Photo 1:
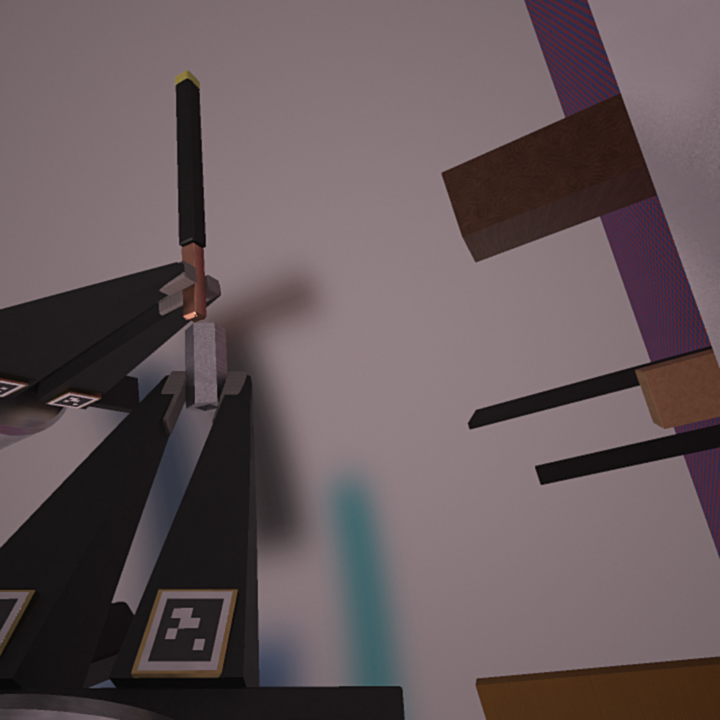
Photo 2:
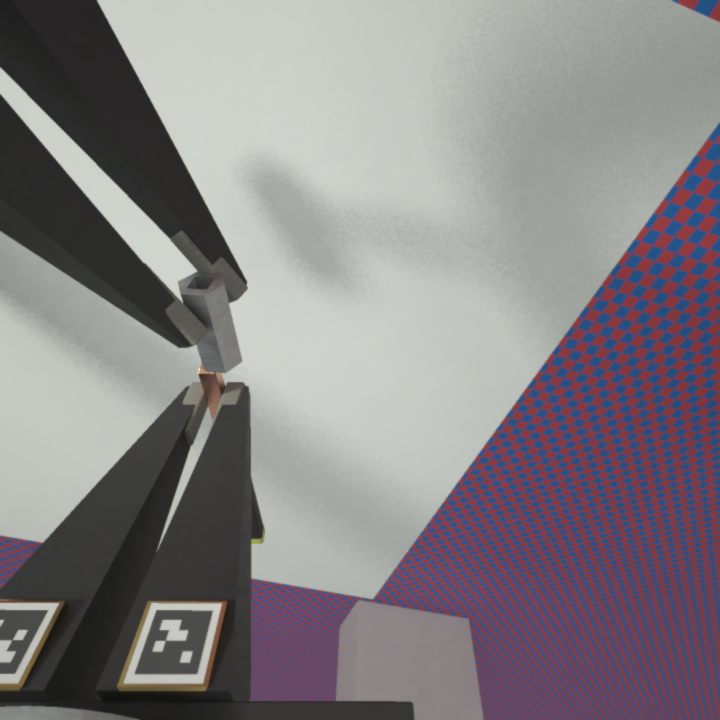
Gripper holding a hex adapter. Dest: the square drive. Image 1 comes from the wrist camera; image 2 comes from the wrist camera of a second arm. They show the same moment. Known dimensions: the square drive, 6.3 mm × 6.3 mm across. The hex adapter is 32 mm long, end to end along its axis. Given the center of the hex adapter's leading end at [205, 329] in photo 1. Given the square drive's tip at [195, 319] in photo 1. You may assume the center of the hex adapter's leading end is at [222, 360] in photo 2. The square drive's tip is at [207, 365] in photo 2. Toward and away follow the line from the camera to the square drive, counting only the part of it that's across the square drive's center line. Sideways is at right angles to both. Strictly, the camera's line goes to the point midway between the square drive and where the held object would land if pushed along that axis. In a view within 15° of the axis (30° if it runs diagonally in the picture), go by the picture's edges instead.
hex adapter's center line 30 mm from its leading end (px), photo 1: [207, 402]
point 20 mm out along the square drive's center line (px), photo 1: [196, 368]
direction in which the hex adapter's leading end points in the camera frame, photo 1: [-0.14, -0.93, 0.34]
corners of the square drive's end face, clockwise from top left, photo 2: [202, 360], [216, 360], [213, 370], [198, 369]
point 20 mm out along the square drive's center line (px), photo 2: [195, 320]
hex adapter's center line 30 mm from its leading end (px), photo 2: [202, 288]
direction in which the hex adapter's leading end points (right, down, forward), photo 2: [0.01, 0.75, 0.66]
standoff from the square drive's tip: 2.3 mm
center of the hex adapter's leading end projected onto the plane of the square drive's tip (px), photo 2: [223, 365]
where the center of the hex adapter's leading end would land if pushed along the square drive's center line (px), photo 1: [205, 323]
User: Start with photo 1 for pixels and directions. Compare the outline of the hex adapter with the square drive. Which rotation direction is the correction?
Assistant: Counterclockwise
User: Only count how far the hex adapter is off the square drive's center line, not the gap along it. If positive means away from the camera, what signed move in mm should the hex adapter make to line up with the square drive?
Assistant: -4.1 mm
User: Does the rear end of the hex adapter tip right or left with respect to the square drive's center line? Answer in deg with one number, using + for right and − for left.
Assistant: -0.5
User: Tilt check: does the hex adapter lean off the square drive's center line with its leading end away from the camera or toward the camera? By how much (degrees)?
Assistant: away, 0.8 degrees
